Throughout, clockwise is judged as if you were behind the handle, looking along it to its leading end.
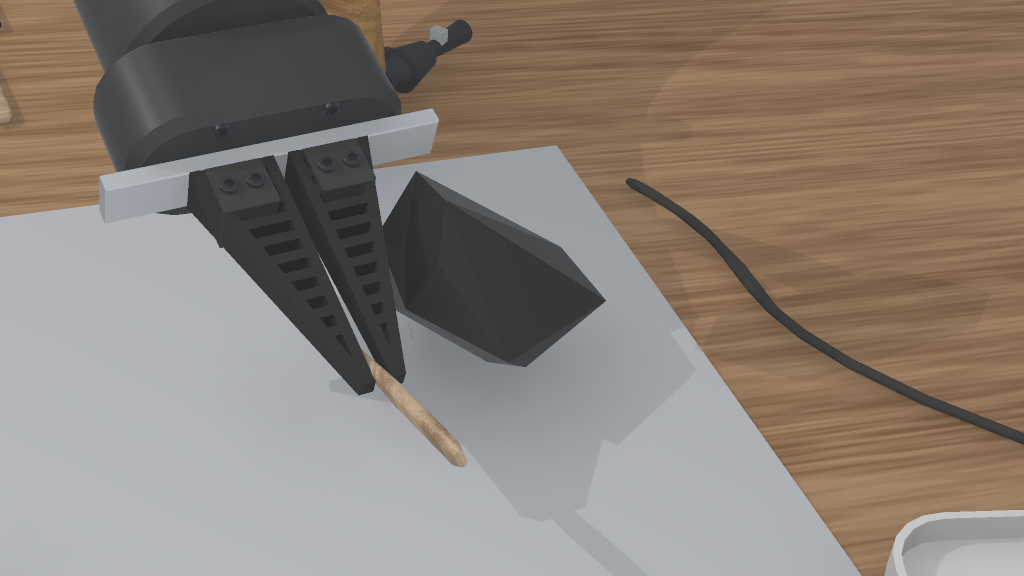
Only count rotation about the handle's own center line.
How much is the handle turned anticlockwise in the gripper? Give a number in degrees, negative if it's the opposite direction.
-20
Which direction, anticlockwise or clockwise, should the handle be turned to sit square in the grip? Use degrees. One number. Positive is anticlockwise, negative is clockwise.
20
